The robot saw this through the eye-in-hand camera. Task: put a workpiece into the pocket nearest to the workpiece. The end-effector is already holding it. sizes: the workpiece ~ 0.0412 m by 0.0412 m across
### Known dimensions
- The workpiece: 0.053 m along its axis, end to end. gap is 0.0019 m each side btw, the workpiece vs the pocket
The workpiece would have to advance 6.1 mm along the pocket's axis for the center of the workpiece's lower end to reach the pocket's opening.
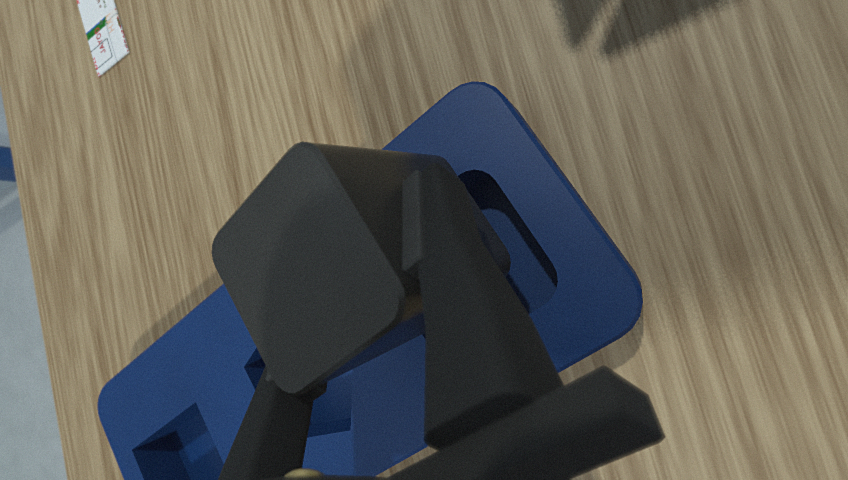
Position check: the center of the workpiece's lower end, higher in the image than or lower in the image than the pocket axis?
higher
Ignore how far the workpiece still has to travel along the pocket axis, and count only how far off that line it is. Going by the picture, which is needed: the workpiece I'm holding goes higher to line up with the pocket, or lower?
lower
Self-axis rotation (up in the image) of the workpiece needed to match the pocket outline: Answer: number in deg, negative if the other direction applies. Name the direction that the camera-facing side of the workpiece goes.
0
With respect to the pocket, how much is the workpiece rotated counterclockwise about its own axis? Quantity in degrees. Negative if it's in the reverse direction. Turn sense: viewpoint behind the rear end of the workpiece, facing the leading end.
0
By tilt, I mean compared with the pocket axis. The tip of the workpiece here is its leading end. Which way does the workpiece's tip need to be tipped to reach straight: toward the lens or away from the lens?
Away from the lens, by 8°.
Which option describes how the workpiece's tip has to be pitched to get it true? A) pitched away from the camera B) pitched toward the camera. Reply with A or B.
A
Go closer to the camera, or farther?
Closer.
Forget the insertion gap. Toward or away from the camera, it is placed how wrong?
Too far away from the camera
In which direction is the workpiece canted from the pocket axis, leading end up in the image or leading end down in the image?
up
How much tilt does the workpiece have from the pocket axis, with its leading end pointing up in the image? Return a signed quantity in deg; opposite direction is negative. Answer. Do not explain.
+5
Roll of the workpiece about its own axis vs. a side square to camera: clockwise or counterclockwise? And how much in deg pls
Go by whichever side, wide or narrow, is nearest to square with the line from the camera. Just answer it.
counterclockwise, 24°
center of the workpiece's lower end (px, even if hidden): (426, 246)
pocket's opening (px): (461, 264)
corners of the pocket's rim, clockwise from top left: (369, 244), (480, 158), (569, 288), (442, 368)
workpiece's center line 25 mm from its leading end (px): (376, 257)
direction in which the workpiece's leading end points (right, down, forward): [0.51, -0.10, 0.85]
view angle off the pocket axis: 19°
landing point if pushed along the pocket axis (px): (434, 246)
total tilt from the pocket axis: 10°
